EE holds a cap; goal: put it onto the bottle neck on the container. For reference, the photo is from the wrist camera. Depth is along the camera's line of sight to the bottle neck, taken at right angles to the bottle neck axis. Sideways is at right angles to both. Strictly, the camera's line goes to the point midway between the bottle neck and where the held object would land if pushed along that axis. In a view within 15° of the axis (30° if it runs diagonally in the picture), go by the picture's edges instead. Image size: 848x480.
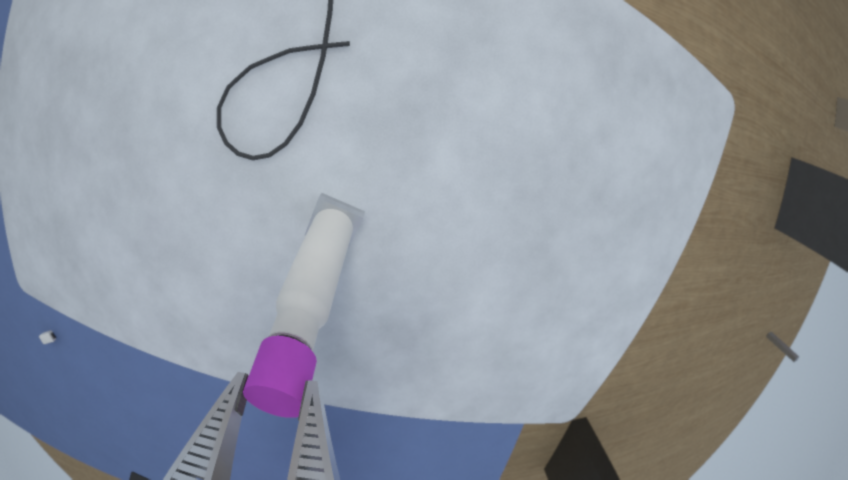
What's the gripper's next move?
It's lined up and straight, so slide it straight on.
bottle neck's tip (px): (289, 347)
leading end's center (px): (288, 354)
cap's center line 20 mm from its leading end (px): (275, 395)
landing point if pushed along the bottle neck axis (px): (290, 347)
